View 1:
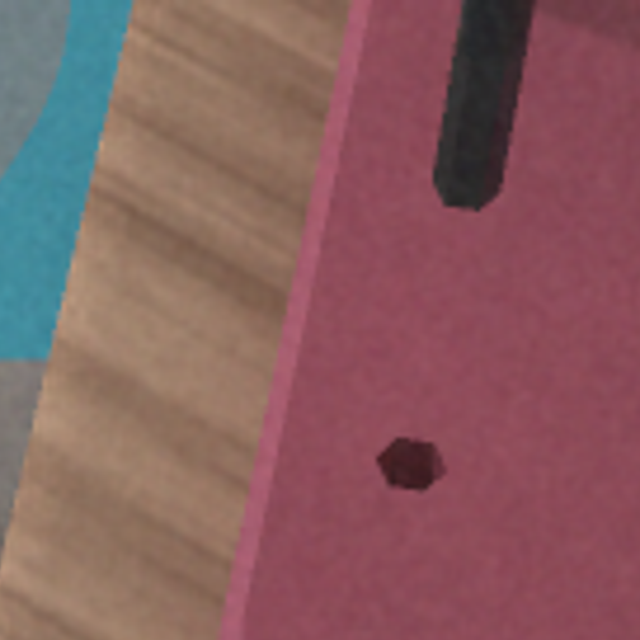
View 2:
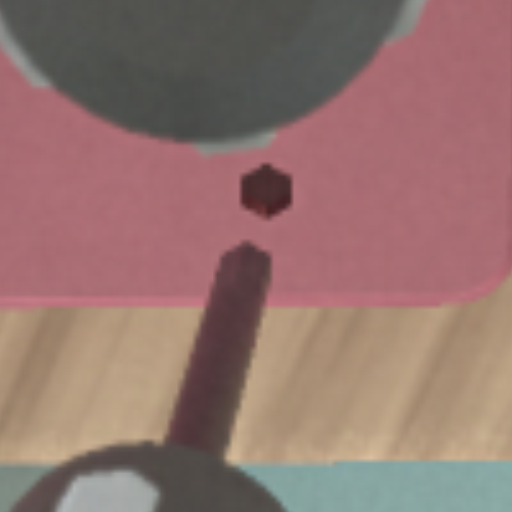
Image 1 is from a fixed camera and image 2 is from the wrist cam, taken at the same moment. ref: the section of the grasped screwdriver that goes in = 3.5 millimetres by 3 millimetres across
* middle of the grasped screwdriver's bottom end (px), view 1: (465, 190)
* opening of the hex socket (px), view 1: (411, 464)
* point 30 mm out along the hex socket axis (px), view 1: (487, 65)
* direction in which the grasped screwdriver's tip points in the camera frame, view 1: [-0.01, 0.53, 0.85]
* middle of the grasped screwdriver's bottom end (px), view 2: (246, 267)
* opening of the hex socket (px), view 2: (266, 191)
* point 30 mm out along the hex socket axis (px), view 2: (257, 310)
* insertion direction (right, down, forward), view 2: [0.01, -0.42, 0.91]
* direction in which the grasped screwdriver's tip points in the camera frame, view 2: [0.06, -0.42, 0.90]
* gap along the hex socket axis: 20.3 mm
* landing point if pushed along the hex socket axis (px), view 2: (253, 190)
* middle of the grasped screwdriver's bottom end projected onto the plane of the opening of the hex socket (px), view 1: (415, 452)
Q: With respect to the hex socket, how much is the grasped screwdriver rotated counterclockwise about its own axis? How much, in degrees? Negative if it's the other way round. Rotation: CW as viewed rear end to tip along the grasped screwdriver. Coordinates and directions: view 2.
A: 0.0
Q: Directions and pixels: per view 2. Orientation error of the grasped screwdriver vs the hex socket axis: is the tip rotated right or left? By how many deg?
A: right, 3.0°
